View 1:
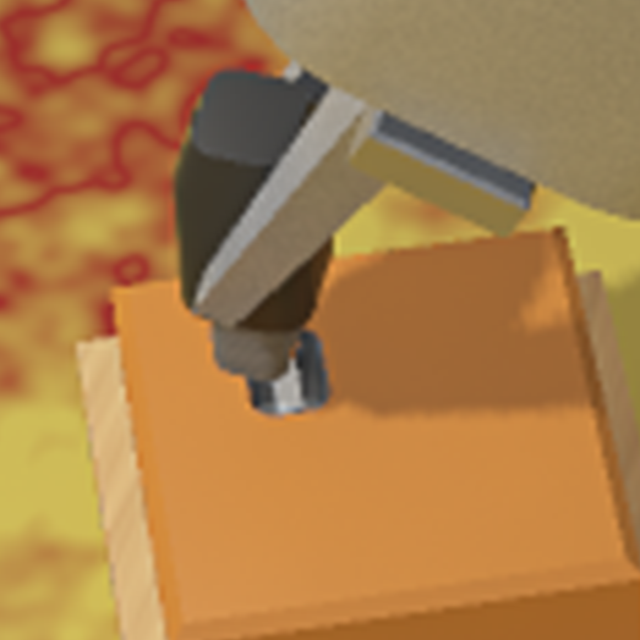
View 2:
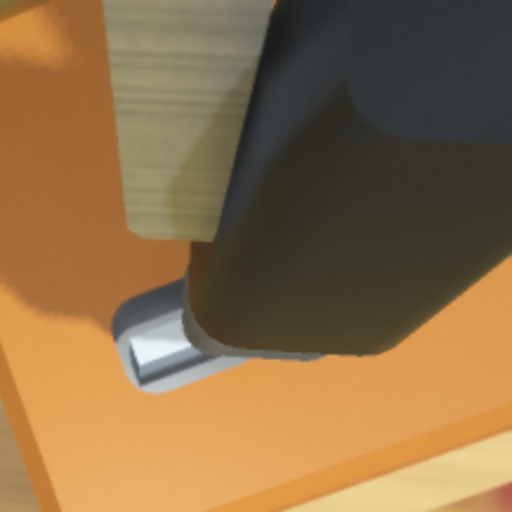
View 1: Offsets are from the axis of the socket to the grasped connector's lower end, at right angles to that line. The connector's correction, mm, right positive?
2.1 mm
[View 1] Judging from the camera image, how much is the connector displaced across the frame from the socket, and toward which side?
2.1 mm toward the left
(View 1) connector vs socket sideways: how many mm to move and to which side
2.1 mm, right
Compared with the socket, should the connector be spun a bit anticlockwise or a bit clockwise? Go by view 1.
anticlockwise
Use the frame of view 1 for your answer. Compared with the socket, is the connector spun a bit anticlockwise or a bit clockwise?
clockwise
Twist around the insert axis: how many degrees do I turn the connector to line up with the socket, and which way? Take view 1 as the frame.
23.0°, counterclockwise
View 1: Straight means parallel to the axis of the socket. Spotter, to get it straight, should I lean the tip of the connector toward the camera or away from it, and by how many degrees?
Toward the camera, 8.9°
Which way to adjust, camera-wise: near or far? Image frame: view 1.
Far.
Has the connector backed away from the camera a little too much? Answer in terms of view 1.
No
